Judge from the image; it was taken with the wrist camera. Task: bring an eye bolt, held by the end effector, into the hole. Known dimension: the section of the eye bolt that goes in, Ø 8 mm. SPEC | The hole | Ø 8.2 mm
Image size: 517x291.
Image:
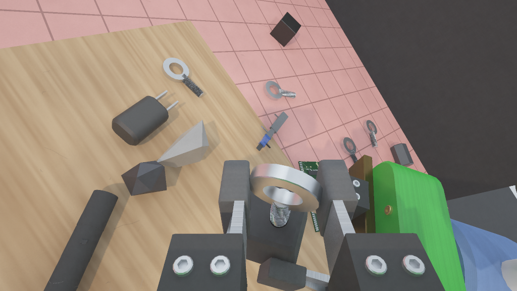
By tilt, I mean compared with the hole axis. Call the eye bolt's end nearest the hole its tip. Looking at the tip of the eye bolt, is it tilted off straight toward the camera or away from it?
Away
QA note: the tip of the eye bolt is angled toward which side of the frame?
Left
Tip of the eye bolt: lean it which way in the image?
Right
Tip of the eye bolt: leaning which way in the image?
Left
